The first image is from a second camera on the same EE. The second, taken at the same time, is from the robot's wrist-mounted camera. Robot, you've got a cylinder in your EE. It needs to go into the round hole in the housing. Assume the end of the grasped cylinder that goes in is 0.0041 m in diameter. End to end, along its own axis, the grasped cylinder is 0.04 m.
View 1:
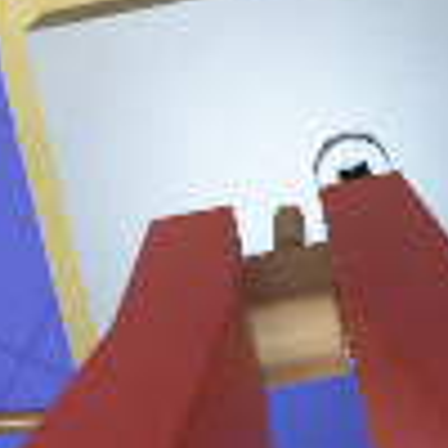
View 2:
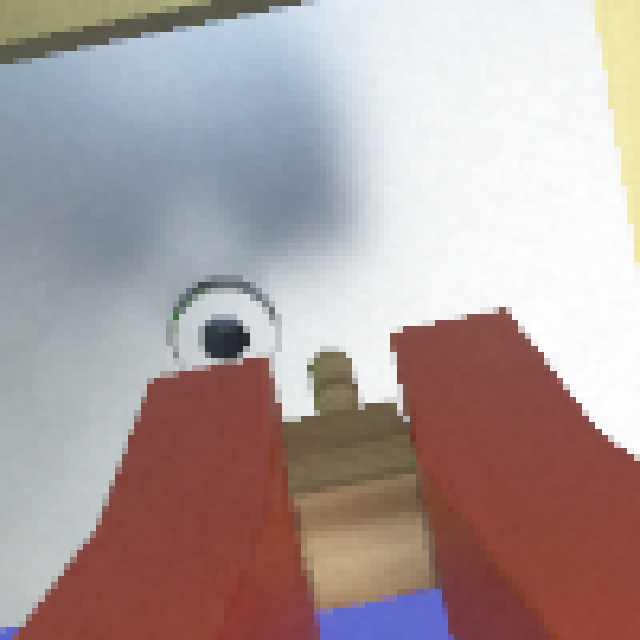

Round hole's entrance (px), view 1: (353, 174)
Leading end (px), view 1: (288, 218)
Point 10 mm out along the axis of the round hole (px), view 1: (360, 195)
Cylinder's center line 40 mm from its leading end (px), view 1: (298, 341)
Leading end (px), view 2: (330, 369)
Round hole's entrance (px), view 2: (224, 338)
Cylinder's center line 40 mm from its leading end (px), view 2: (366, 543)
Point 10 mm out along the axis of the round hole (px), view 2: (223, 370)
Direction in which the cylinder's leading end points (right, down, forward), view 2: [-0.02, -0.15, 0.99]
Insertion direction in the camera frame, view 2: [-0.01, -0.15, 0.99]
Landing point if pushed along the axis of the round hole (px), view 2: (324, 322)
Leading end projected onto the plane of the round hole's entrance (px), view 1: (284, 185)

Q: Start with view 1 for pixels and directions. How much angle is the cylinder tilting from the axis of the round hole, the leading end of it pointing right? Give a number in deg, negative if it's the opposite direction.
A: 1

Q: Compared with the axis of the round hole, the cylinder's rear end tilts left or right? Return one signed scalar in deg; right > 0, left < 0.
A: -1

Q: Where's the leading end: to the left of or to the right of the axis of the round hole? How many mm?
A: Left, 10 mm

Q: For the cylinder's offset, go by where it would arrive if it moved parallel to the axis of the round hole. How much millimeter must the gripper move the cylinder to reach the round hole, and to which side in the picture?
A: 10 mm to the right
